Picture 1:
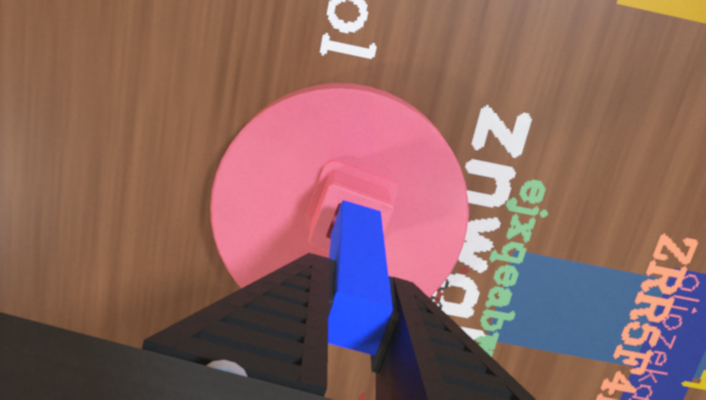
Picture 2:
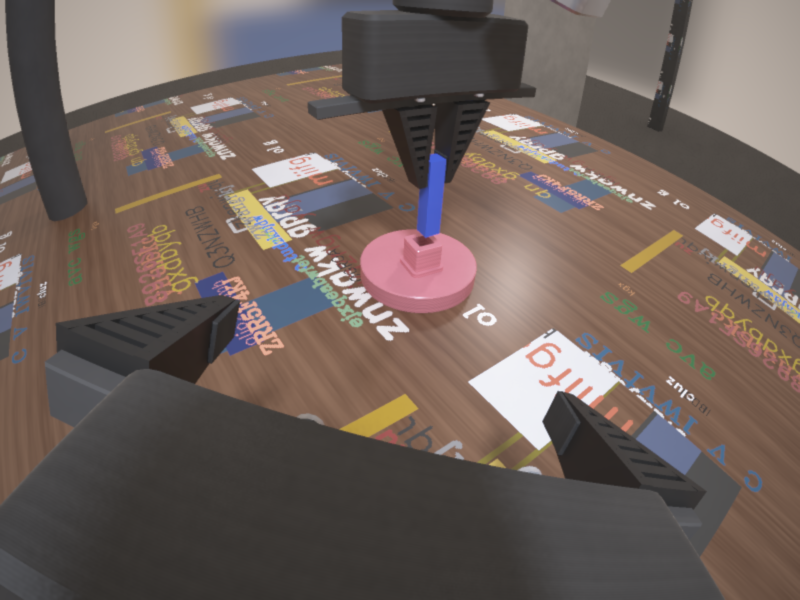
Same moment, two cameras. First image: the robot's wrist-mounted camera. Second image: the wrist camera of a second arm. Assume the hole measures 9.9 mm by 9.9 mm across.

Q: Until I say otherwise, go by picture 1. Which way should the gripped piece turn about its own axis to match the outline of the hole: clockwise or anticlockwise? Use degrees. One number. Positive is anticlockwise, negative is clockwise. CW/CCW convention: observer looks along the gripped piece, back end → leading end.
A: -3.3

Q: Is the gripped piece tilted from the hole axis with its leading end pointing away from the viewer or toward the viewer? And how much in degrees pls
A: toward, 0.5°

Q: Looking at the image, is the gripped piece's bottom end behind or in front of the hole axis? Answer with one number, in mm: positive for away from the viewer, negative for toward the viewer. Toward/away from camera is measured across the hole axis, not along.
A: -4.0

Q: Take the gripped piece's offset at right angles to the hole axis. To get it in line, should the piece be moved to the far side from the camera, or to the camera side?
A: To the far side from the camera, 4.0 mm.
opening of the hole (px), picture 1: (350, 226)
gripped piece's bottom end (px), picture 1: (355, 223)
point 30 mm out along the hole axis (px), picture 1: (350, 279)
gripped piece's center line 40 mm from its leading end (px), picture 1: (356, 308)
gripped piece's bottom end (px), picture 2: (428, 231)
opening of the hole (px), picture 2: (423, 240)
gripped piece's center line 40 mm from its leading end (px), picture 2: (433, 167)
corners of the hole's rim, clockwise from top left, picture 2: (411, 238), (426, 234), (434, 243), (419, 246)
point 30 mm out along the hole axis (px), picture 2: (426, 195)
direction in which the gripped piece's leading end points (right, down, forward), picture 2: [-0.03, 0.76, 0.65]
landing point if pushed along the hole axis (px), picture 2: (427, 244)
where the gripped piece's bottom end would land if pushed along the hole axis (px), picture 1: (355, 211)
